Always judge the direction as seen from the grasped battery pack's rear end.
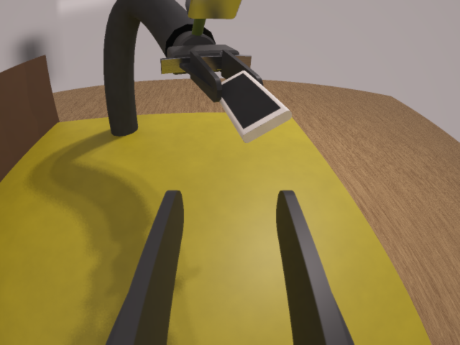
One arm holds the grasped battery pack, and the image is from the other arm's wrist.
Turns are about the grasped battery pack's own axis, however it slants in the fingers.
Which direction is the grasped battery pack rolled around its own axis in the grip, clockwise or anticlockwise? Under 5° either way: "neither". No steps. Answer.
clockwise
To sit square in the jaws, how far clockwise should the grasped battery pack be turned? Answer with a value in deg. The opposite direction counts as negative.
-30
